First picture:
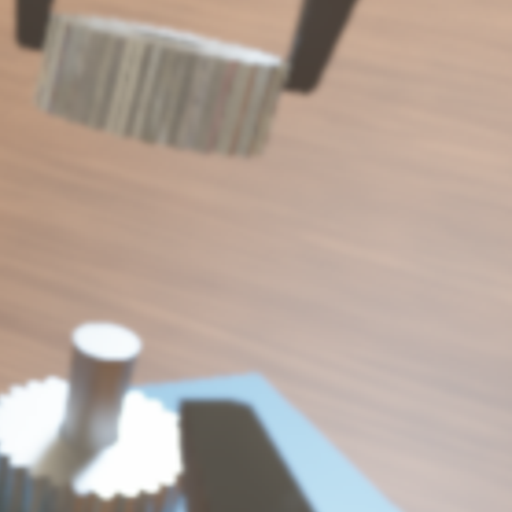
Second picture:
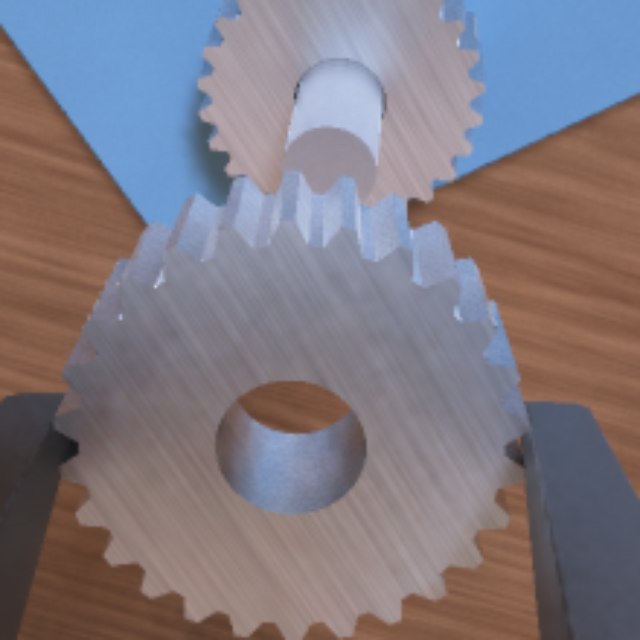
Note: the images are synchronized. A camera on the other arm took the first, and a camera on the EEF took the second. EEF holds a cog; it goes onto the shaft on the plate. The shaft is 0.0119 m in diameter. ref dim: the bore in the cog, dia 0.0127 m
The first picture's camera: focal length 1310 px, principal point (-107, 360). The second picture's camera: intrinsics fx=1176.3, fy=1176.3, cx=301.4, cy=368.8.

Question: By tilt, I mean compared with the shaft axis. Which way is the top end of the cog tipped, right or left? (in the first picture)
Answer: It's tipped right.

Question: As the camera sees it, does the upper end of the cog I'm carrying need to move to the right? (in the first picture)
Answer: No

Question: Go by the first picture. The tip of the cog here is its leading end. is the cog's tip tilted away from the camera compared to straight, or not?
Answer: no

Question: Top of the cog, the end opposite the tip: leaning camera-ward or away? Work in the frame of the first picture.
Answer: Away

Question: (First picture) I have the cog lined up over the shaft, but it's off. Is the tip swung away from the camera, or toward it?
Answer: Toward the camera.
